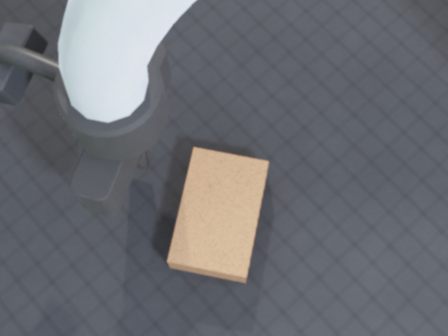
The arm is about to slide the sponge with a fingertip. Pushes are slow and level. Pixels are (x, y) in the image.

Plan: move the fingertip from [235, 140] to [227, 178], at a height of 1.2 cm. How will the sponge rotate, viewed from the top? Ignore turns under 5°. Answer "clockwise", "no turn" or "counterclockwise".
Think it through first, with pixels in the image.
In the image, it goes mostly down.
The center of mass is at [219, 214].
The push's line passes through the center of mass.
Pushing down, through the center of mass, slides it with almost no turn.
Answer: no turn
